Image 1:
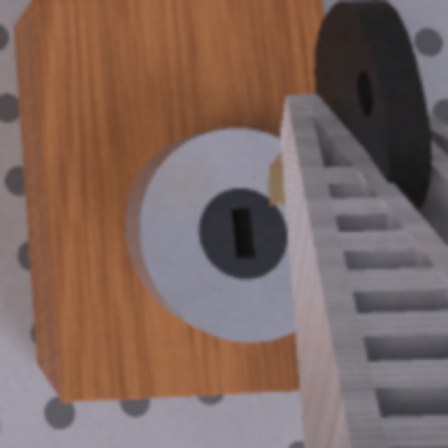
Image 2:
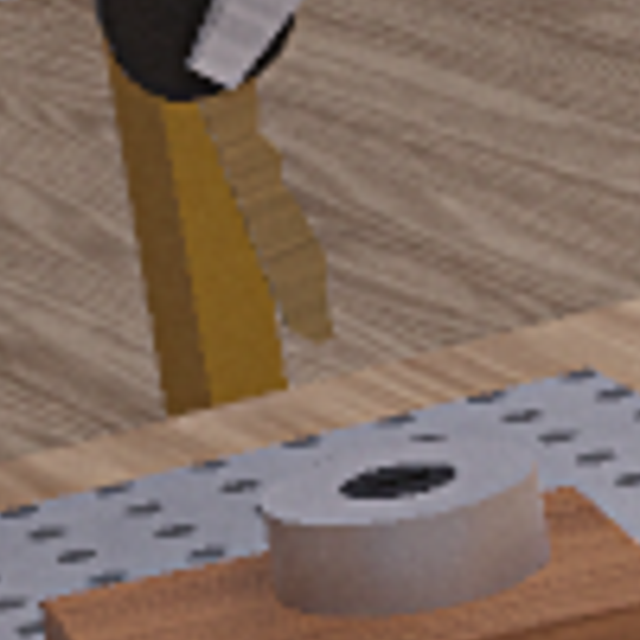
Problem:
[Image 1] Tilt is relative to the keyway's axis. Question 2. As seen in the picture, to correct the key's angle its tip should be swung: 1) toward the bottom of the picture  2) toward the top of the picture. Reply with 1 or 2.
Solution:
2
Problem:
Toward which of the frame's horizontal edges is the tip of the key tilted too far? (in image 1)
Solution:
Toward the bottom edge
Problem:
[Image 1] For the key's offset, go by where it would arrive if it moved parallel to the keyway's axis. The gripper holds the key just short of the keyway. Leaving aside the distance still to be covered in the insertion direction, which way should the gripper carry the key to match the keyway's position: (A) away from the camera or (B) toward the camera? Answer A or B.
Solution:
A
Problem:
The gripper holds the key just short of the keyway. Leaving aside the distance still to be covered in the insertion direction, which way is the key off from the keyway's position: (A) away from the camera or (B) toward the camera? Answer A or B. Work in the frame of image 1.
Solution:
B
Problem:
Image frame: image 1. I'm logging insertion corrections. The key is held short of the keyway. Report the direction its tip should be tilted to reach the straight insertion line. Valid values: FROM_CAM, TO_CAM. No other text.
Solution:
TO_CAM
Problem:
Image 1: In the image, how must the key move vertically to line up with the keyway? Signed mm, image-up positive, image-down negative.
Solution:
-5 mm
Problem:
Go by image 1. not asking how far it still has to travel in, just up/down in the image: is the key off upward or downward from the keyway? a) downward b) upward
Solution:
b
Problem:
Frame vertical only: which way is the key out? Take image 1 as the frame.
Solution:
Toward the top
